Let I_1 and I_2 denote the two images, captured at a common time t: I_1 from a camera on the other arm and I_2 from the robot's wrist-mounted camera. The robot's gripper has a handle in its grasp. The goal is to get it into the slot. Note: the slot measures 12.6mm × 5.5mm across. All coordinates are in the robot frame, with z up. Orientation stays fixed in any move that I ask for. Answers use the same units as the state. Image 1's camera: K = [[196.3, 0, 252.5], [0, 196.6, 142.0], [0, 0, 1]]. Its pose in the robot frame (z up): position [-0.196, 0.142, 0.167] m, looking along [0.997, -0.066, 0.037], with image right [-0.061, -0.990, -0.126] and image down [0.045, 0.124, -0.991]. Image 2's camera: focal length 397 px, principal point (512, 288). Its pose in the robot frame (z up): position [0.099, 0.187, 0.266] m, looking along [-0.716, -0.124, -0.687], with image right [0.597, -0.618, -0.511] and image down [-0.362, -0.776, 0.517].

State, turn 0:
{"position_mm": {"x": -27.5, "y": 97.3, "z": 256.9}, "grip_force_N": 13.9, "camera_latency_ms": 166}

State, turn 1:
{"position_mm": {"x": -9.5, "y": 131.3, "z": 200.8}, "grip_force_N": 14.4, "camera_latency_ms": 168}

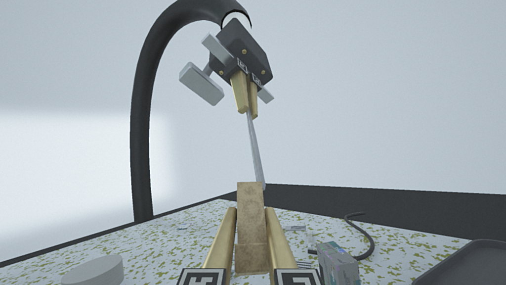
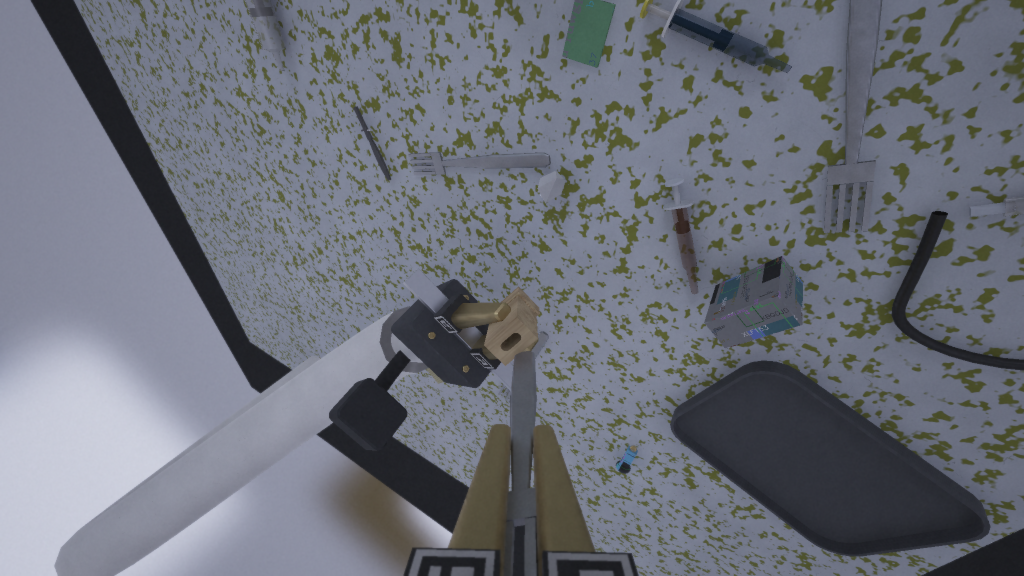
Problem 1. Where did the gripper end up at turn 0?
{"x": -27.5, "y": 97.3, "z": 256.9}

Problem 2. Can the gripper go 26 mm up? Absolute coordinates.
{"x": -9.5, "y": 131.3, "z": 226.8}
